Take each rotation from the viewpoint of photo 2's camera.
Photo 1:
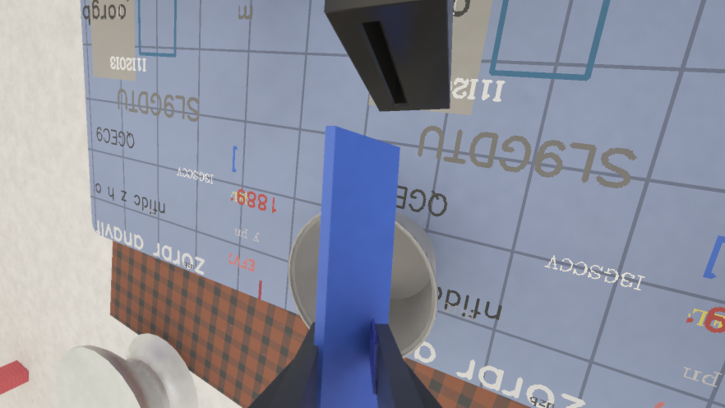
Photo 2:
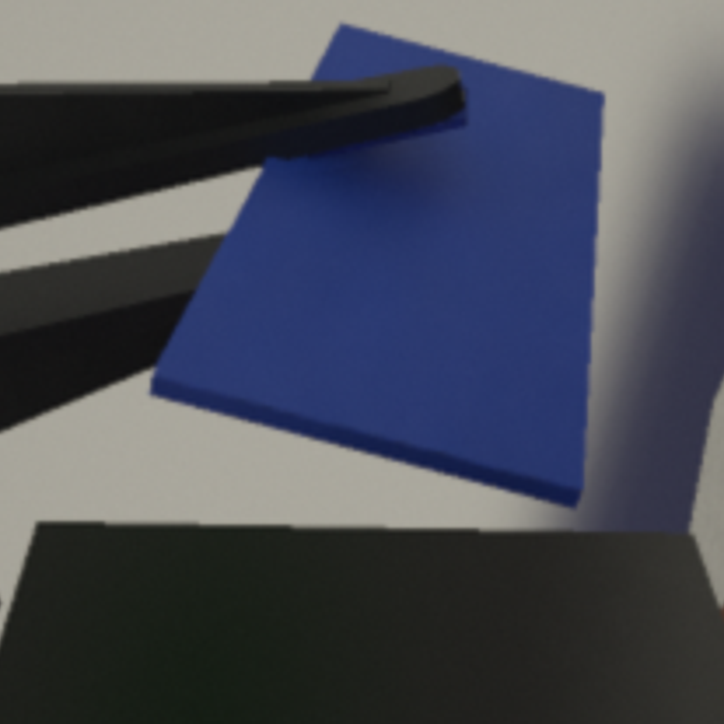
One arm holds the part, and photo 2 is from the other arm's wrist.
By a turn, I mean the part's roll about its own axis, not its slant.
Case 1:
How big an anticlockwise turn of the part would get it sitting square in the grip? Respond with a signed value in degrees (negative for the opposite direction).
27
